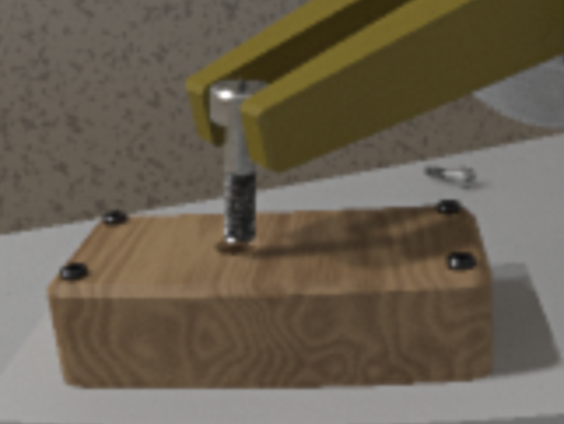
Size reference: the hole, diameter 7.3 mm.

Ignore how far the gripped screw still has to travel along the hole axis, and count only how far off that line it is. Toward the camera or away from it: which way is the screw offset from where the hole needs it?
Toward
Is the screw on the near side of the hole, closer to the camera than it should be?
Yes
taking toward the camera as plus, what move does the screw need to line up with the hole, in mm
-5 mm
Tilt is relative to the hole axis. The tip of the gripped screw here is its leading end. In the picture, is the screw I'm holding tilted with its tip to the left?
Yes
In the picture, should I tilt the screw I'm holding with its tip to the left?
No
